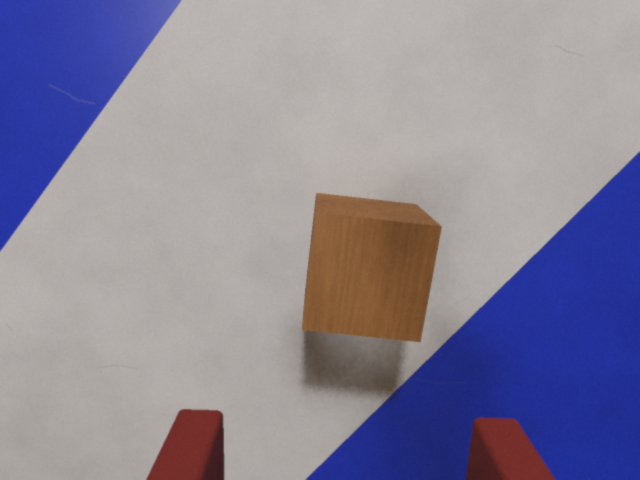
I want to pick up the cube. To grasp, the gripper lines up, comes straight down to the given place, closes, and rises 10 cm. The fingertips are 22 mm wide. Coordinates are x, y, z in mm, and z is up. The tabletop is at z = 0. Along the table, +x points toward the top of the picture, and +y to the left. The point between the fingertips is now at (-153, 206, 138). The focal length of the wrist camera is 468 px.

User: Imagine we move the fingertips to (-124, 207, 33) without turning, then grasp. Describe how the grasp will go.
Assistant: A finger hits the cube on the way in.

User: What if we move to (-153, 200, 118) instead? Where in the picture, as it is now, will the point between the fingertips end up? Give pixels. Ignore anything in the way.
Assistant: (359, 402)

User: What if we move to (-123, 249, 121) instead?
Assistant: (192, 319)

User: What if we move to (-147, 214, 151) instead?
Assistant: (314, 467)
